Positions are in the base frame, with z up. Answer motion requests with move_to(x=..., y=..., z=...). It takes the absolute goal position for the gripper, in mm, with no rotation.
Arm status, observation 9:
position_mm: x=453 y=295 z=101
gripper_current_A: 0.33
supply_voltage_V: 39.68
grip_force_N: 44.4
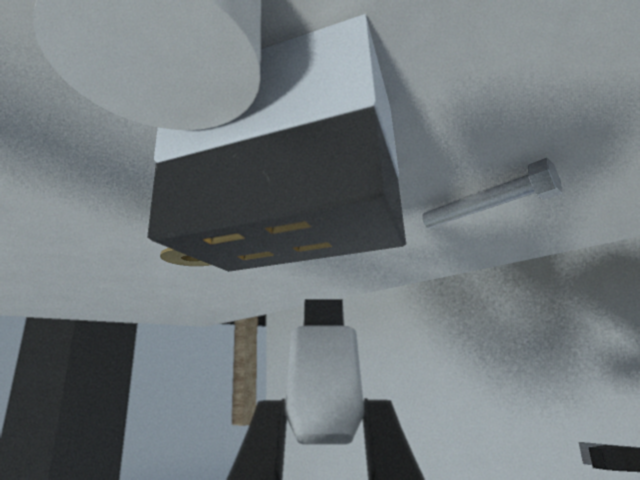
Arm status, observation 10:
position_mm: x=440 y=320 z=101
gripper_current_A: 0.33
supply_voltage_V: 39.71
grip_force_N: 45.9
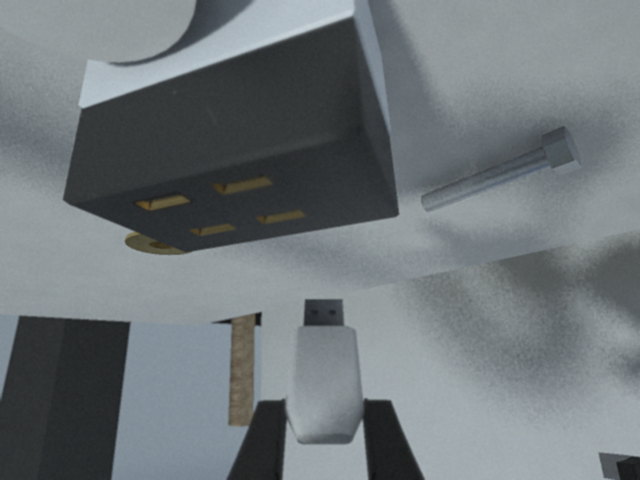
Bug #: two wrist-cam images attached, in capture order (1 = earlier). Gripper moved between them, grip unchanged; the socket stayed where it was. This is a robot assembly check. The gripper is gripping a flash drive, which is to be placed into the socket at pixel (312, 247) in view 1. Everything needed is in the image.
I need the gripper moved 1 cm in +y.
move_to(x=440, y=330, z=101)

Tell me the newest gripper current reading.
0.33 A
